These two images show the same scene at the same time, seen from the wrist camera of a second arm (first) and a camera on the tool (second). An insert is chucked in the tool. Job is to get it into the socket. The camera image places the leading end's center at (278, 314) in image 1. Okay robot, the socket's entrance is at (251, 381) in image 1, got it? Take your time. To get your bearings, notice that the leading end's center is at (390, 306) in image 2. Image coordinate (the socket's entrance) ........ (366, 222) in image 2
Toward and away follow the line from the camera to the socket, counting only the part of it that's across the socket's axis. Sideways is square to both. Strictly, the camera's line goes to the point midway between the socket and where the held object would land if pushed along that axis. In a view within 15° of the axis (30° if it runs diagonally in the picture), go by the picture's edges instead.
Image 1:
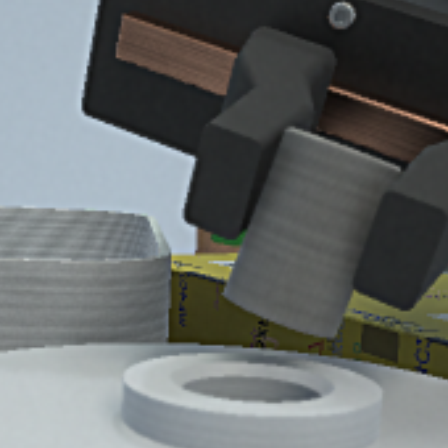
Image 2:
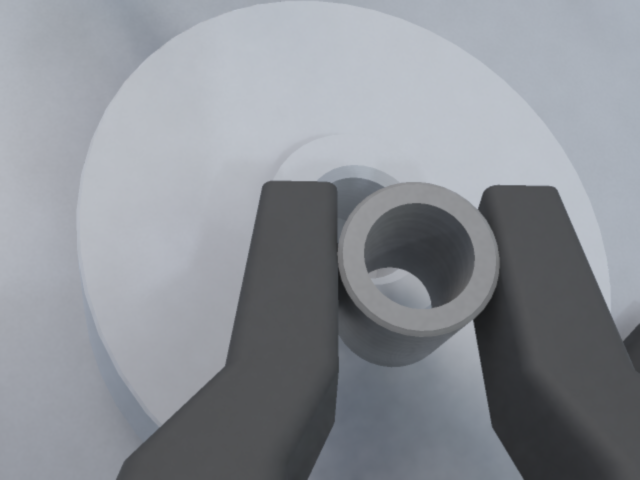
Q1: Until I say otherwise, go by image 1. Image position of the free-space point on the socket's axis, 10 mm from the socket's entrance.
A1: (255, 311)
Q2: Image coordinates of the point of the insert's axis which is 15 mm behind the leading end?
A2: (314, 225)
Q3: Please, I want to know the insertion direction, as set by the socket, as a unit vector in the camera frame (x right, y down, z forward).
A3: [-0.04, 0.98, 0.17]
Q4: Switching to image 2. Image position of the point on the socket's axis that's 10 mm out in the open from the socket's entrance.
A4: (389, 198)
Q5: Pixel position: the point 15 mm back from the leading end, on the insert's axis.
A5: (404, 282)
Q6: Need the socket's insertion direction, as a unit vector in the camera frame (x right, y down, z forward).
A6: [-0.31, 0.38, 0.87]
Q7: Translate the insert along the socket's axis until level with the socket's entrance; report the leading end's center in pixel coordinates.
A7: (374, 318)
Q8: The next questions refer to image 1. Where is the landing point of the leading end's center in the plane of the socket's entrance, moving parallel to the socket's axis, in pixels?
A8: (276, 357)
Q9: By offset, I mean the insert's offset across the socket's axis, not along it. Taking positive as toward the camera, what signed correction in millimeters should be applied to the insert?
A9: +17.3 mm
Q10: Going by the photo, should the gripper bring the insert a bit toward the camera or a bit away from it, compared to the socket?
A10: A bit toward the camera, 17.3 mm.
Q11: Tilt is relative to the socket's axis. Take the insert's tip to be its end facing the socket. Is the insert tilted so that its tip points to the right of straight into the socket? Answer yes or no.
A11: no
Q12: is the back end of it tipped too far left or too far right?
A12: right
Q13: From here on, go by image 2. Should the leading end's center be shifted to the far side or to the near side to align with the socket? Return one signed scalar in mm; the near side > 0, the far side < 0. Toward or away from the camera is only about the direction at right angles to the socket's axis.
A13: -11.8
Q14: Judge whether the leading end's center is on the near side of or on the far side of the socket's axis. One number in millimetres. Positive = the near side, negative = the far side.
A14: 11.8
